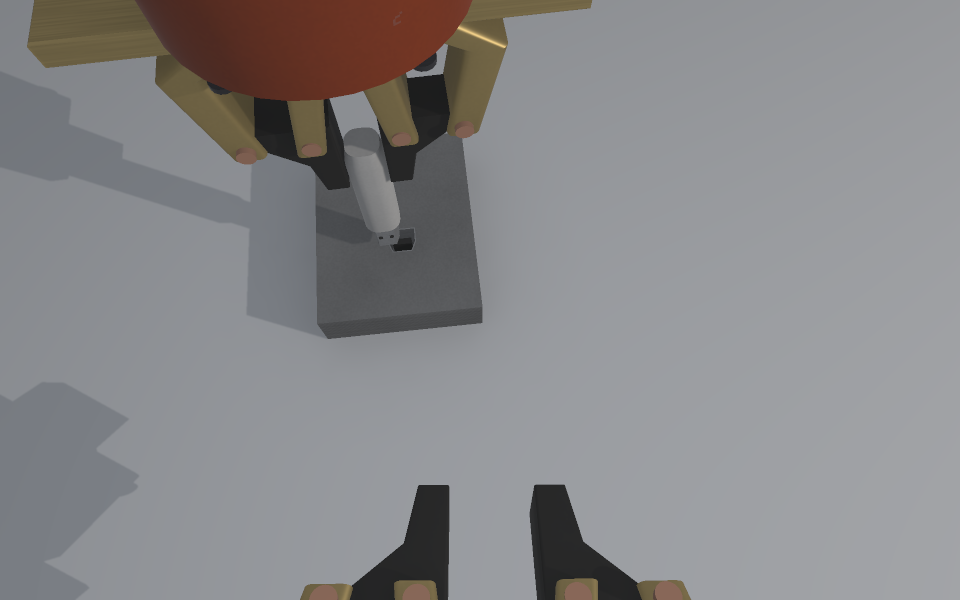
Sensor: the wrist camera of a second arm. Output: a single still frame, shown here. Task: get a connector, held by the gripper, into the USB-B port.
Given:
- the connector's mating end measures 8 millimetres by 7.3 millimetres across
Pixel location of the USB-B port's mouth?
[401, 240]

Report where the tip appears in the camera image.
[387, 235]

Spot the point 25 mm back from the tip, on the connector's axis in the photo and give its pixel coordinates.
[376, 195]

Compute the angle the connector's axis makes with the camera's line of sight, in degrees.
29

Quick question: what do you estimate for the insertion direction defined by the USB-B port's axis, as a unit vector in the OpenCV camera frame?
[0.00, 0.37, 0.93]

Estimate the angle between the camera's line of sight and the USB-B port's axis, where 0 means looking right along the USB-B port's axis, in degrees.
28

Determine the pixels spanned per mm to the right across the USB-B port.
3.0

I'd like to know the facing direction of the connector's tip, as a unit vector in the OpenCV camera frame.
[-0.01, 0.37, 0.93]

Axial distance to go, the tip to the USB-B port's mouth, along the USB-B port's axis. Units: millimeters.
5.3 mm

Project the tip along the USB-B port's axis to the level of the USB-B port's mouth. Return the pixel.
[389, 242]

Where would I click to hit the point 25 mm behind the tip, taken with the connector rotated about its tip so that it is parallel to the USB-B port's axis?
[376, 195]

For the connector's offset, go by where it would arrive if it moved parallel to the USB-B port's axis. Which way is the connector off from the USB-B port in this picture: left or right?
left

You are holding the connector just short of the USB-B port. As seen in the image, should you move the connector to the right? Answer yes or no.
Yes

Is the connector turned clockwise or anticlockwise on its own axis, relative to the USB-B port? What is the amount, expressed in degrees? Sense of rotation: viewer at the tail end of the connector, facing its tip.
2 degrees anticlockwise
